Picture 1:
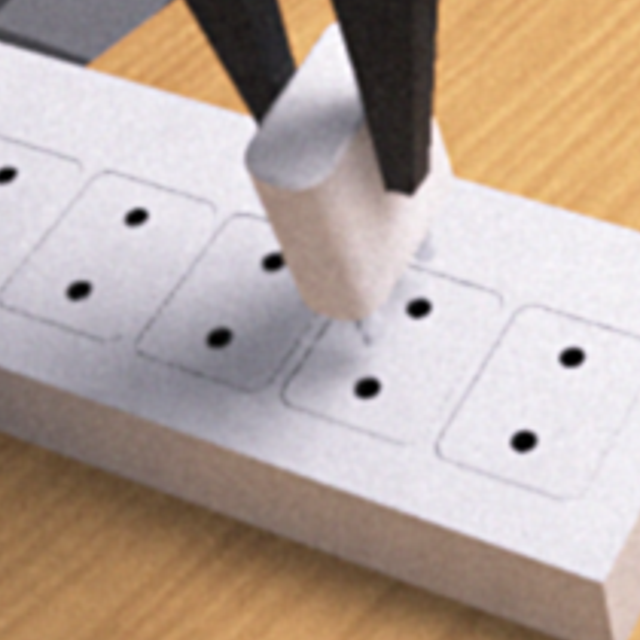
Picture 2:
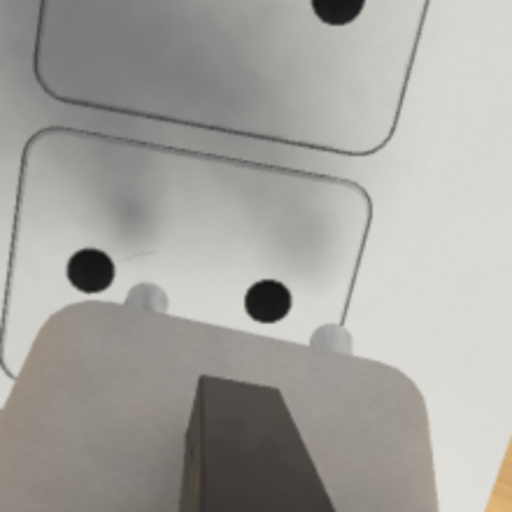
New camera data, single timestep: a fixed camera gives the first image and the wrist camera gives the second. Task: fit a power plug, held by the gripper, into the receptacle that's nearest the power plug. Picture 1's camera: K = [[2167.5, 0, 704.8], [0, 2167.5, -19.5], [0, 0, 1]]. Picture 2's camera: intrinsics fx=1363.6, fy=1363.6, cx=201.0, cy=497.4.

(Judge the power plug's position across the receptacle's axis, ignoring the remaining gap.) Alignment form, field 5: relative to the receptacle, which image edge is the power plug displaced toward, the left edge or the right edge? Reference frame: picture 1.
Right edge

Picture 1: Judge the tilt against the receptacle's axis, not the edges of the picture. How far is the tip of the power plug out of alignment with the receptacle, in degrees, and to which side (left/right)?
3 degrees, right

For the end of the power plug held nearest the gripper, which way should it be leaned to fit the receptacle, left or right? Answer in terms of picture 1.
right

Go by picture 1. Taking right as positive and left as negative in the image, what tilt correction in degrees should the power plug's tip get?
-3°

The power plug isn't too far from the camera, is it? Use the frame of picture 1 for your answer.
Yes, it is.

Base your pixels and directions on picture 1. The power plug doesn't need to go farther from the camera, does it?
No, it doesn't.

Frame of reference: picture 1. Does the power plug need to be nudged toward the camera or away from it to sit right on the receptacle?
Toward it

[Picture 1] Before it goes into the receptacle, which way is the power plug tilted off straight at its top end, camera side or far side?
Camera side

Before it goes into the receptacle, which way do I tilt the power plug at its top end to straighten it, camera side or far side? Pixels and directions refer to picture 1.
Far side

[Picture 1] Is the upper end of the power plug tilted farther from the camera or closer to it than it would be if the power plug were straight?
closer
